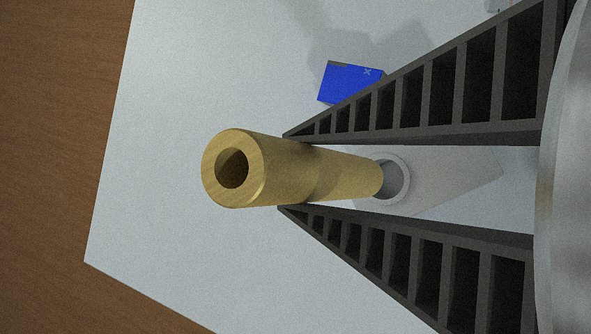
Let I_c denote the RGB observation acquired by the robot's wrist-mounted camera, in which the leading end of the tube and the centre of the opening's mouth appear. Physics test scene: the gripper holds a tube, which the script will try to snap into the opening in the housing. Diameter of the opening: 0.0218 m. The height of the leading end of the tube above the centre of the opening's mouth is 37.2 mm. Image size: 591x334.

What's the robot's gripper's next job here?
It's lined up and straight, so push it straight in.

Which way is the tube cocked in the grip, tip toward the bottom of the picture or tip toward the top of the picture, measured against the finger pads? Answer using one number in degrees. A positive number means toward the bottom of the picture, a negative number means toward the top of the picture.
0

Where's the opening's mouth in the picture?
(383, 179)

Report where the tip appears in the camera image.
(363, 177)

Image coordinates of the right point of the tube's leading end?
(383, 177)

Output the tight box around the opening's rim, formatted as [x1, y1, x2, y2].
[363, 158, 404, 199]

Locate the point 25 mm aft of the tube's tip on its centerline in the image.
(344, 176)

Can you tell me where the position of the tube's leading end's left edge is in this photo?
(344, 177)

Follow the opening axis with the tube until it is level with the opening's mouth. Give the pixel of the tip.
(384, 179)
